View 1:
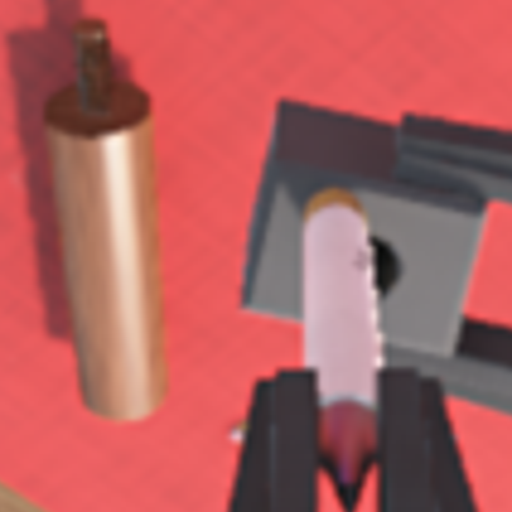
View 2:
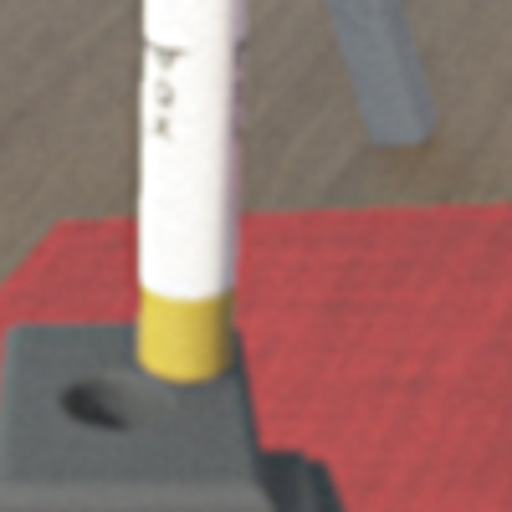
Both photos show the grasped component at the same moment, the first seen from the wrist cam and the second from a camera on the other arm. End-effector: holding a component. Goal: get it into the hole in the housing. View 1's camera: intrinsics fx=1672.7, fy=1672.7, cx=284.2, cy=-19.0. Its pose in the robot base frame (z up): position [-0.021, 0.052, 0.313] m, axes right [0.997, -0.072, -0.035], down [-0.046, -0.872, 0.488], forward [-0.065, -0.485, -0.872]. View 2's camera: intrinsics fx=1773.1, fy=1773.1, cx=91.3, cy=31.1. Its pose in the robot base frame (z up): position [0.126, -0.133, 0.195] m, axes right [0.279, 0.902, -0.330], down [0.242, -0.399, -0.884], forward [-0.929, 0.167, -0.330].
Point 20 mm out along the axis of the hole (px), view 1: [370, 314]
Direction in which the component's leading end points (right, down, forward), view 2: [-0.01, 0.96, 0.29]
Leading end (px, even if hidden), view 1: [334, 216]
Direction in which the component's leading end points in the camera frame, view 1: [0.01, -0.16, 0.99]
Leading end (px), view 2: [186, 365]
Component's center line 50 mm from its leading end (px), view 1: [340, 332]
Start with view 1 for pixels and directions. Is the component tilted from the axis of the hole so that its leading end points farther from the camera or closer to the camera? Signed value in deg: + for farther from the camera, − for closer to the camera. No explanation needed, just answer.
0.7
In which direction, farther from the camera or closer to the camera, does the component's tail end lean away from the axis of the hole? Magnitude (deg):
Closer, 0.7°
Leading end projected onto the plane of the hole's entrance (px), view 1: [334, 216]
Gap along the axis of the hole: 0.2 mm
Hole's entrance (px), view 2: [116, 399]
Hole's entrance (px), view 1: [366, 268]
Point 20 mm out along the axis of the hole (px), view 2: [117, 212]
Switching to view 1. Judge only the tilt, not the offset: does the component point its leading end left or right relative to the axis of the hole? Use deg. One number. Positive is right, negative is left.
0.1
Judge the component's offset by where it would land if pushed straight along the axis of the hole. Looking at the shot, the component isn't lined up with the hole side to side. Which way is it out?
Left
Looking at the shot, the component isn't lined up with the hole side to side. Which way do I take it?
Right
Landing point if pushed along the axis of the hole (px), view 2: [186, 366]
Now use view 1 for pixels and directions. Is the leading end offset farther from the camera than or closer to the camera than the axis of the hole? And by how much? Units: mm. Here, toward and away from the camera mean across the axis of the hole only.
Closer, 9.0 mm
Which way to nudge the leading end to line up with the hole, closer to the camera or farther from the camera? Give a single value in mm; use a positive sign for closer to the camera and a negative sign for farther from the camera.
-9.0
